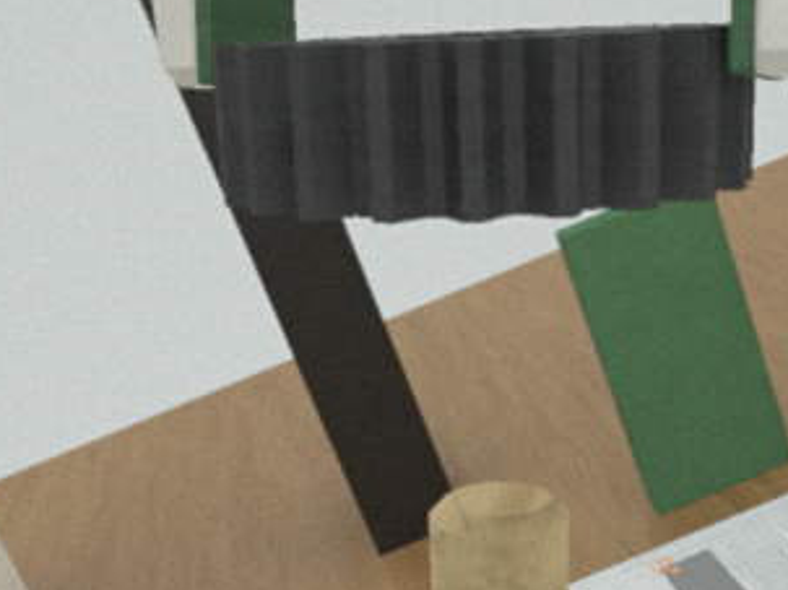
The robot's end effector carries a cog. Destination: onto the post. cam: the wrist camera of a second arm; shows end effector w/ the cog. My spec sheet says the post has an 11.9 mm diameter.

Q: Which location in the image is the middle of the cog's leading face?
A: [485, 185]

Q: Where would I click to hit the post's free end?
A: [497, 498]

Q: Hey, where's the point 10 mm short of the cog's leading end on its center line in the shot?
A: [481, 51]

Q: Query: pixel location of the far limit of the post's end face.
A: [497, 481]

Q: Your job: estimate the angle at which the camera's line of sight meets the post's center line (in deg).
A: 71°

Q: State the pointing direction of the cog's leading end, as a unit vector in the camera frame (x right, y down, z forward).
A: [0.04, 0.95, 0.31]

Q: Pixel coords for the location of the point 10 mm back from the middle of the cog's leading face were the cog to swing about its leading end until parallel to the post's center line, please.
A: [481, 51]

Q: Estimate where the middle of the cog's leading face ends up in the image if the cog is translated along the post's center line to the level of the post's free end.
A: [494, 514]

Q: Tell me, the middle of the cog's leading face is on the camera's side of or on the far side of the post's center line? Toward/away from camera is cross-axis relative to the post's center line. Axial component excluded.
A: camera's side

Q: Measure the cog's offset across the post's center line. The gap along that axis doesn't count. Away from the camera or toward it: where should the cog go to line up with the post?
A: Away from it

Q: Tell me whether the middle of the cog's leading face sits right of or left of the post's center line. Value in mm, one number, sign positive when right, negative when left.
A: -0.3
